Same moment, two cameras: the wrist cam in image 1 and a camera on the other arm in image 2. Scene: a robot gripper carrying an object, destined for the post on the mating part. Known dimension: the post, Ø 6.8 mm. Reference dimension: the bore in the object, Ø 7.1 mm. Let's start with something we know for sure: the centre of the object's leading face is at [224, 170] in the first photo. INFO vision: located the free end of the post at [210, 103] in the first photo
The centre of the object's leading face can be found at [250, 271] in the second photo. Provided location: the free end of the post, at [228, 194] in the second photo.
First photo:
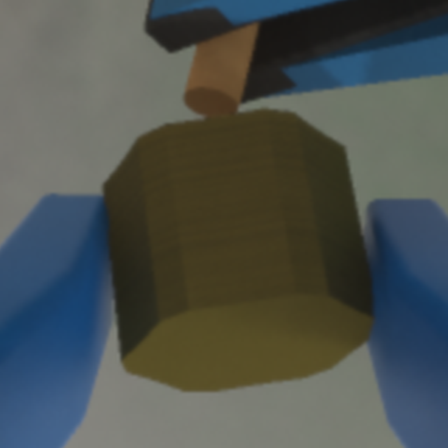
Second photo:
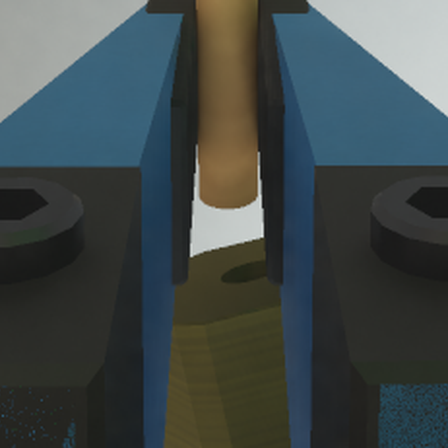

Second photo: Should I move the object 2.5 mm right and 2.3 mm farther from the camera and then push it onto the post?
No. That move goes the wrong way. Swing the object's back end 12.8° left and 14.8° farther from the camera, pivoting on its leading end. Move the object 2.5 mm left and 2.3 mm farther from the camera. Then push it straight on.
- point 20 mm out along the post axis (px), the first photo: [174, 249]
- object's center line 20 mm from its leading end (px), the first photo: [248, 328]
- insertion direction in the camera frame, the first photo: [0.21, -0.86, 0.46]
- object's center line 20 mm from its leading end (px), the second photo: [289, 443]
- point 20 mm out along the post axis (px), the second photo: [229, 347]
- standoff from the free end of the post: 8.5 mm
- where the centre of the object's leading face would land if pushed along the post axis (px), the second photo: [250, 204]
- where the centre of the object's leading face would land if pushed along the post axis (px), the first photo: [238, 110]
